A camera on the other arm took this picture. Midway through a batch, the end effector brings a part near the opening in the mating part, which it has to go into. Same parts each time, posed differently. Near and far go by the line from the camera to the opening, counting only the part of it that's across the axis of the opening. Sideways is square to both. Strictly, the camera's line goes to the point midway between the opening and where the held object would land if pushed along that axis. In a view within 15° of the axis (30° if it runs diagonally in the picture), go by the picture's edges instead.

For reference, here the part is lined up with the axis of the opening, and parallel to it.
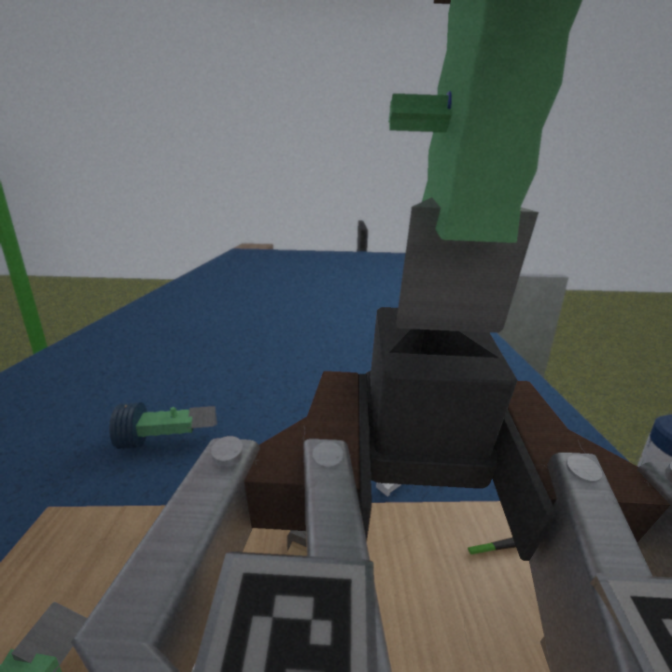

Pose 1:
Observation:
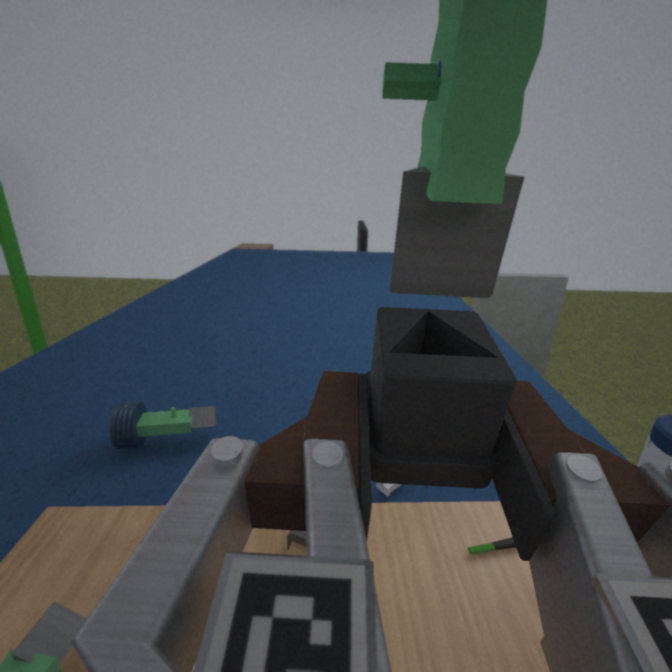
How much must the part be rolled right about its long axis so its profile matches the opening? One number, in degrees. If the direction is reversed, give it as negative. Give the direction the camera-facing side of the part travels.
+1
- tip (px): [435, 284]
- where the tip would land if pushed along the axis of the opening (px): [427, 323]

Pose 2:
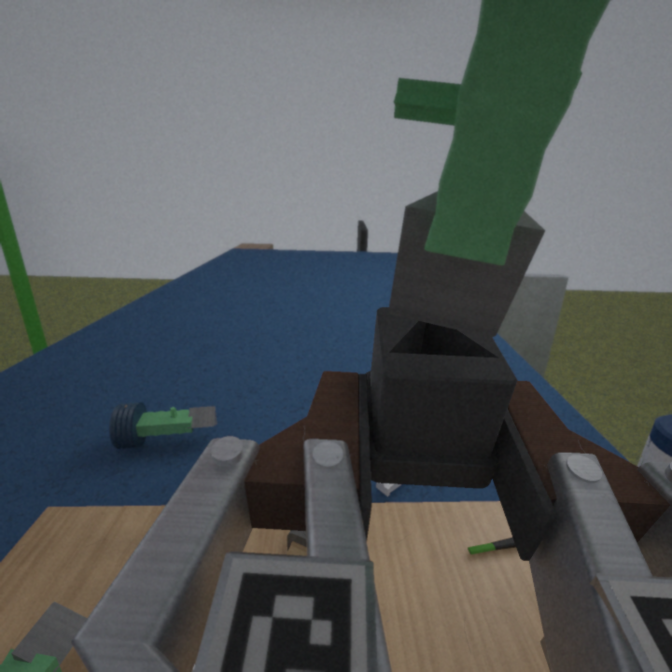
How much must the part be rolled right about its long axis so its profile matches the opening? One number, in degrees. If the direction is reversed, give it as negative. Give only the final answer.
+16
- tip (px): [443, 307]
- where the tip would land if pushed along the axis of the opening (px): [437, 338]

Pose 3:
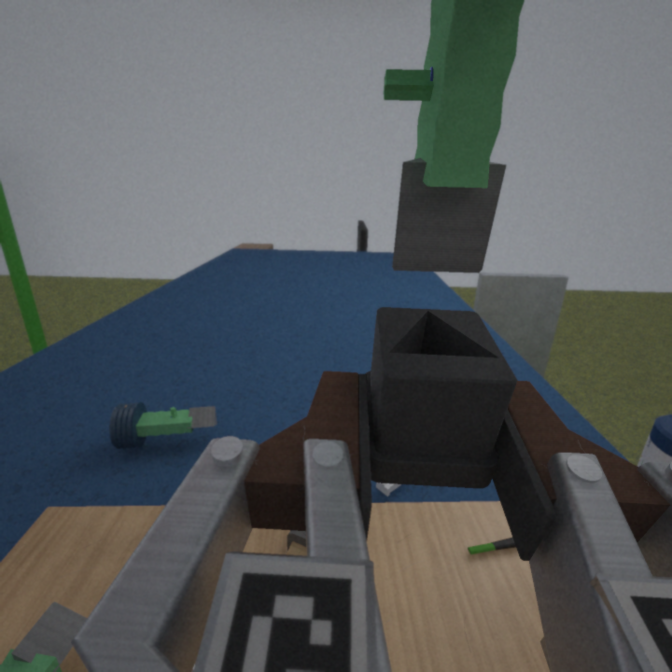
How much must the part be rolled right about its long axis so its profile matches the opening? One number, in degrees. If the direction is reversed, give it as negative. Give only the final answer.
0
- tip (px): [431, 263]
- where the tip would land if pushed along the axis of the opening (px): [425, 299]

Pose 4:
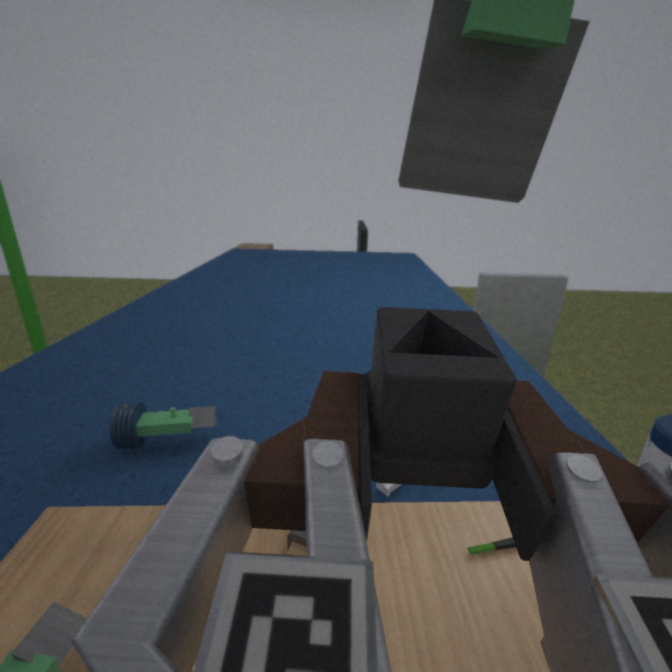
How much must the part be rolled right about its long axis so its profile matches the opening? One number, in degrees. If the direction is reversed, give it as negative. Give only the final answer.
-2
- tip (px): [450, 188]
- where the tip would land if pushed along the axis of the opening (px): [423, 337]

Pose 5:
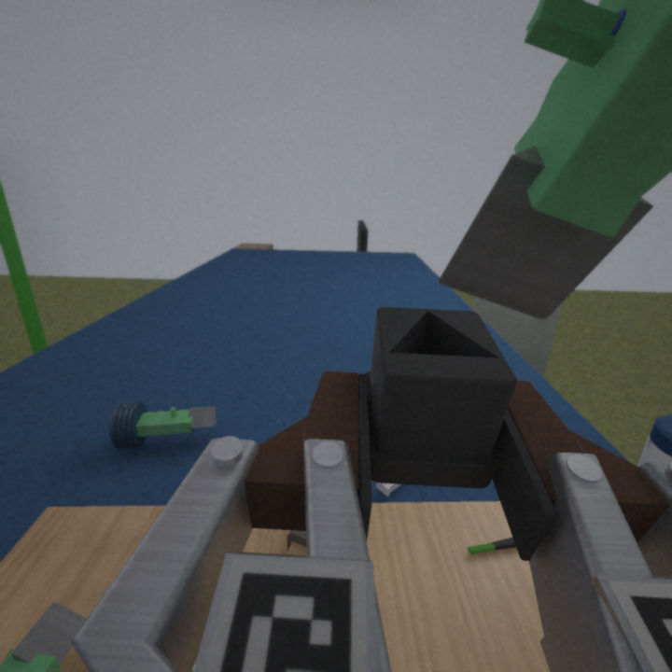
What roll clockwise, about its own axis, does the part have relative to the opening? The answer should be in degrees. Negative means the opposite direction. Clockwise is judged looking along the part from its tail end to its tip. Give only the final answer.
+8
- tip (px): [488, 282]
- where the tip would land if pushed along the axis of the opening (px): [471, 346]

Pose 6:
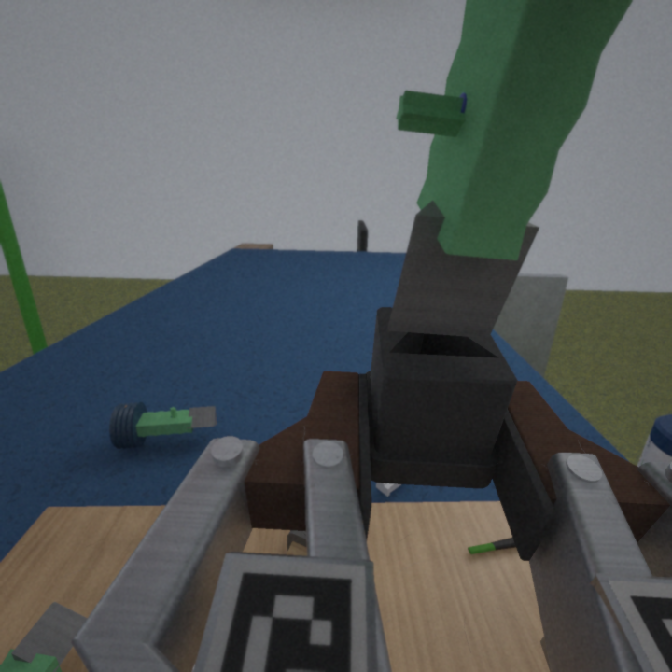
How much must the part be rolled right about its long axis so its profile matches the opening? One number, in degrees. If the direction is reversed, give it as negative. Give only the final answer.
-5
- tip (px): [431, 317]
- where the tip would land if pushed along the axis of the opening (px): [427, 337]

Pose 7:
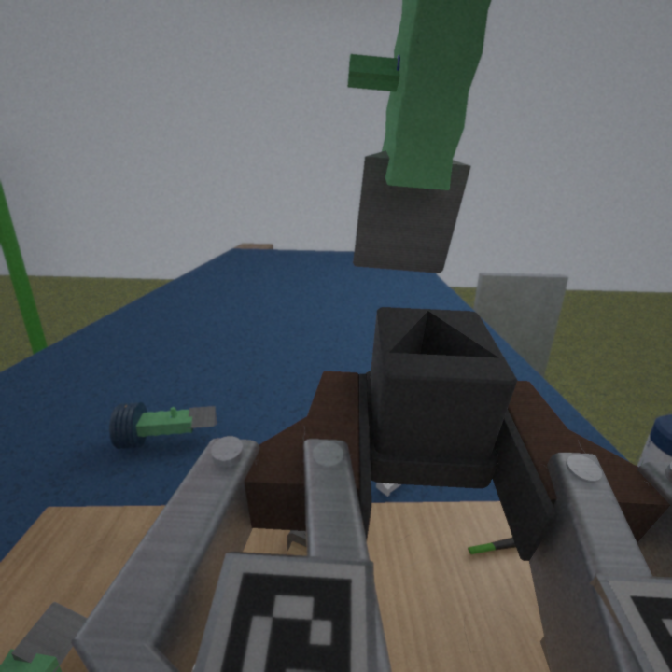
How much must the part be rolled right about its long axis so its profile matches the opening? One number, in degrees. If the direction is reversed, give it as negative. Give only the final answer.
-1
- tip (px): [394, 259]
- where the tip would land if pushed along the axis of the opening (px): [390, 300]
